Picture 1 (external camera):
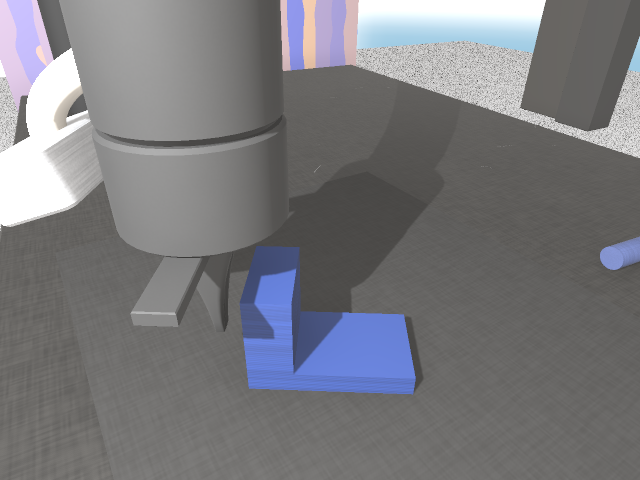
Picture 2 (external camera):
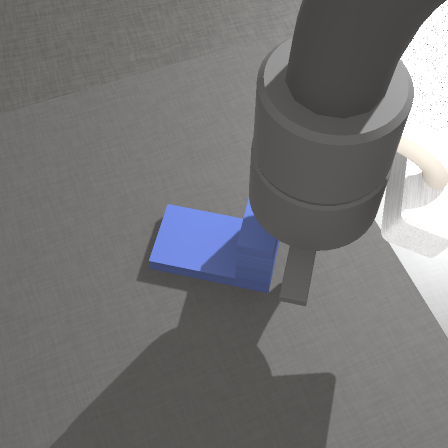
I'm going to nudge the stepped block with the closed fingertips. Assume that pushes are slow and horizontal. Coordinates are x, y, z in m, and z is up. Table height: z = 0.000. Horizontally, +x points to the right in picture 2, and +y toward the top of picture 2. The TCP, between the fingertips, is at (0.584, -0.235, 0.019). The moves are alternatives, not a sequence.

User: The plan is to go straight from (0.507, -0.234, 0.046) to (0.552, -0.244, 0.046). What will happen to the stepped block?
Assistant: It slides, and turns counterclockwise by about 15° (seen from above).

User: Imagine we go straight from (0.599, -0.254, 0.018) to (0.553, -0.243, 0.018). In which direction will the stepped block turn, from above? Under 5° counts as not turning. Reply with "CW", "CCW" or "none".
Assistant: CW

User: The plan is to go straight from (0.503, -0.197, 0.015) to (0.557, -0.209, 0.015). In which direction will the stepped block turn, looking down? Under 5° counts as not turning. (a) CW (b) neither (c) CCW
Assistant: a

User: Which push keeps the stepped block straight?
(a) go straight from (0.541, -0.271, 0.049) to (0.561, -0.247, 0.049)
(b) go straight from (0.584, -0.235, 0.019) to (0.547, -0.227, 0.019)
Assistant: (b)

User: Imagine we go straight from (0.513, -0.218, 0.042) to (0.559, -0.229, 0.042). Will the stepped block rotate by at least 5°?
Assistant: No

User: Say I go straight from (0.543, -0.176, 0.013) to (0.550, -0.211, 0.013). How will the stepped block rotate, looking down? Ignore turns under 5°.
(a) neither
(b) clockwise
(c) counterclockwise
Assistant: b
